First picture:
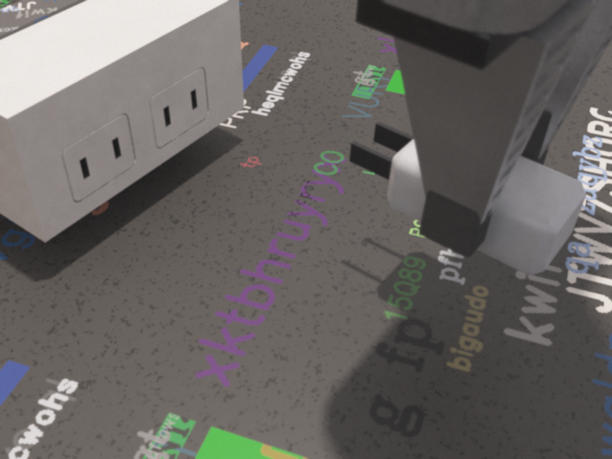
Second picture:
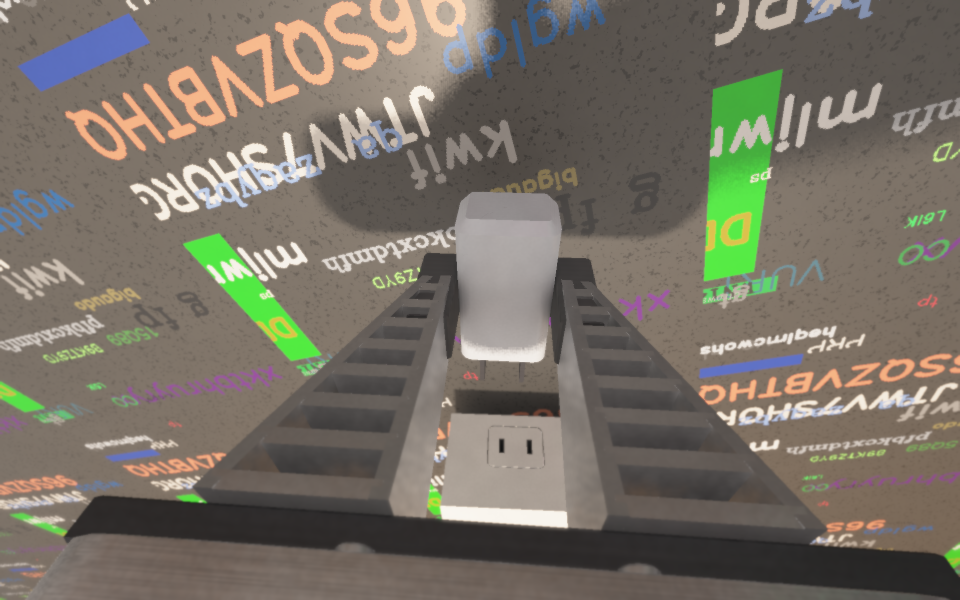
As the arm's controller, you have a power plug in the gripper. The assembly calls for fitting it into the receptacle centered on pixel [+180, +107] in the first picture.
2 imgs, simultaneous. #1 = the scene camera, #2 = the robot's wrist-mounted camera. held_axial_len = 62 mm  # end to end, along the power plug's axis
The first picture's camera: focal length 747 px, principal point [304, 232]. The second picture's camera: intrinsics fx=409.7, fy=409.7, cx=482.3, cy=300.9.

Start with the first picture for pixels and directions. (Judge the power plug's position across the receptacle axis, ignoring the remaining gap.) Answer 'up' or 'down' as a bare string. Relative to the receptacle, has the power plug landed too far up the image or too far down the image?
up
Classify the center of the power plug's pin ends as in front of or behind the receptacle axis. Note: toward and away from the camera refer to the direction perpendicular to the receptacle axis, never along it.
in front
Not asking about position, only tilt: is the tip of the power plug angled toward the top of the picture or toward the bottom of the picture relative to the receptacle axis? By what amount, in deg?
up, 1°
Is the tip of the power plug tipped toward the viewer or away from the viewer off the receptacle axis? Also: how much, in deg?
toward, 1°
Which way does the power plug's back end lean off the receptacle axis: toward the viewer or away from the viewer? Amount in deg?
away, 1°
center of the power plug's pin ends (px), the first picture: [363, 140]
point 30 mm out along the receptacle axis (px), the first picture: [250, 140]
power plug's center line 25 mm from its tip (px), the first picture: [439, 175]
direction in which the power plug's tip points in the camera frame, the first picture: [-0.80, -0.43, 0.42]
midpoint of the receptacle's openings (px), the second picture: [515, 446]
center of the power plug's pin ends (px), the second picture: [501, 374]
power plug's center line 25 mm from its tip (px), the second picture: [504, 319]
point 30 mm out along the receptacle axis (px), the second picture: [519, 408]
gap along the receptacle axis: 66.2 mm
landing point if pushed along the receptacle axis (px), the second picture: [497, 470]
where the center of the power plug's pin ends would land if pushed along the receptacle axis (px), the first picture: [194, 67]
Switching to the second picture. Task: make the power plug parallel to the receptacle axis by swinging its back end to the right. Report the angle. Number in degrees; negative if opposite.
0
